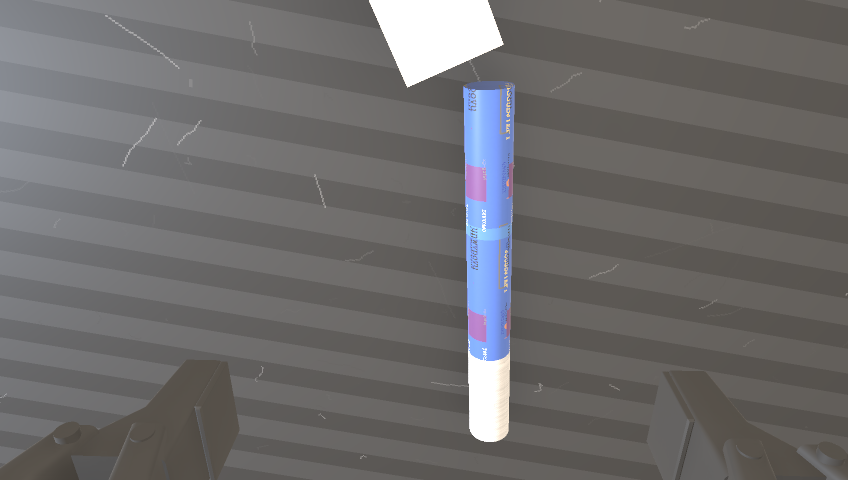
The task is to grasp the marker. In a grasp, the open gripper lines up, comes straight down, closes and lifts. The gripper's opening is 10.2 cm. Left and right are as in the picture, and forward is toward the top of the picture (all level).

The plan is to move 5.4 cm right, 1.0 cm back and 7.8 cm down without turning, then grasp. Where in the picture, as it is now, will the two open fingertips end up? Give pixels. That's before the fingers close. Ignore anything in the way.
[451, 280] and [728, 285]

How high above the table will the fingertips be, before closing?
0.4 cm

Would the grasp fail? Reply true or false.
false

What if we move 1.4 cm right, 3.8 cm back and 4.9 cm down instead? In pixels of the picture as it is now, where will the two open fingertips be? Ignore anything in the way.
[335, 391] and [629, 398]

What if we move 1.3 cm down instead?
[250, 363] and [636, 372]

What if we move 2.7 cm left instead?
[125, 393] and [539, 403]

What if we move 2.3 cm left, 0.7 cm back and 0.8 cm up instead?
[132, 439] and [559, 451]

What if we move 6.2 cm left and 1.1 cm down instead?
[19, 361] and [398, 370]

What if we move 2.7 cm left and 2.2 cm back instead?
[145, 458] and [533, 469]

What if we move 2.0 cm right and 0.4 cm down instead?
[317, 386] and [729, 396]
